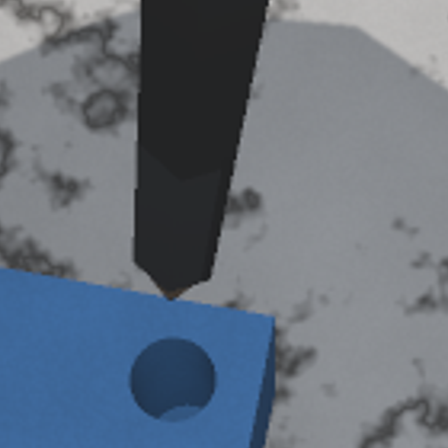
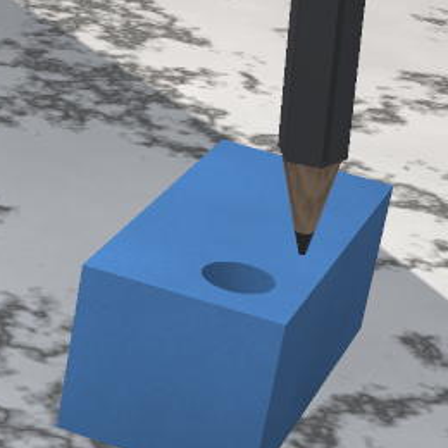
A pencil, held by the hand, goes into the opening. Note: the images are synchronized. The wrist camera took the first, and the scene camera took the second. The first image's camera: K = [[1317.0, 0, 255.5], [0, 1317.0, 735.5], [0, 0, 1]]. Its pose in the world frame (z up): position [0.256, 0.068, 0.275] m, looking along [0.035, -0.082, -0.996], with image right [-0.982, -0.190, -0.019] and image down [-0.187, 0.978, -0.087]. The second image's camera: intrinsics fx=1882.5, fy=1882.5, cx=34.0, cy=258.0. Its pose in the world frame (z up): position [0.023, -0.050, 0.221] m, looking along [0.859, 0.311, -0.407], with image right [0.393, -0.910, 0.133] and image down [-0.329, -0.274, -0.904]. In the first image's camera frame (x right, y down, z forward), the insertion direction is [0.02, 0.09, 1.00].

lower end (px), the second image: (302, 253)
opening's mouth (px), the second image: (238, 277)
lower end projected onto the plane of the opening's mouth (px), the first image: (174, 316)
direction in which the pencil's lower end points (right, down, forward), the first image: [-0.10, 0.00, 0.99]

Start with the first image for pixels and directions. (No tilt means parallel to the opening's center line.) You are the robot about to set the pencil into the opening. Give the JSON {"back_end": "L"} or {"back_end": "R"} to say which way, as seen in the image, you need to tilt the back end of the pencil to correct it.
{"back_end": "L"}

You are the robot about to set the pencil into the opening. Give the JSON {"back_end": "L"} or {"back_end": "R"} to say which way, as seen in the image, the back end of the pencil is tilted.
{"back_end": "R"}

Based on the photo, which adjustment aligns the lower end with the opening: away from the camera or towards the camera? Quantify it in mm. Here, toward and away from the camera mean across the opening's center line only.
towards, 8.5 mm

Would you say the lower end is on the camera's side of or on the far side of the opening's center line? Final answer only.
far side
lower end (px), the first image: (170, 296)
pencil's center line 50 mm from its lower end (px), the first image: (192, 115)
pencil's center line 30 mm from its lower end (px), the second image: (320, 71)

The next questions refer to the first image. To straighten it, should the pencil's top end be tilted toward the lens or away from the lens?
Away from the lens, 7 degrees.
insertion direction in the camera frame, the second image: [-0.13, 0.90, 0.41]

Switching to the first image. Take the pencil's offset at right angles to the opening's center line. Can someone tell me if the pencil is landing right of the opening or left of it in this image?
It's landing right of it.

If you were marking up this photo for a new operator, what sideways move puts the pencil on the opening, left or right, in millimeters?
Left, 2.0 mm
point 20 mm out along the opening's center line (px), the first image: (158, 318)
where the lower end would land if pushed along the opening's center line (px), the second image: (294, 289)
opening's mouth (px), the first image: (172, 379)

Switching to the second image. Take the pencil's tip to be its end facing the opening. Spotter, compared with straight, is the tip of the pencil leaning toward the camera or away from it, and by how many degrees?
Away from the camera, 7°

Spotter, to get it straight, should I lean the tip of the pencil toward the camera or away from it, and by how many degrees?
Toward the camera, 7°

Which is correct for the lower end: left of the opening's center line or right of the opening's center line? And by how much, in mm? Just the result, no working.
right, 8.7 mm

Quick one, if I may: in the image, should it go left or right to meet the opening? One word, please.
left
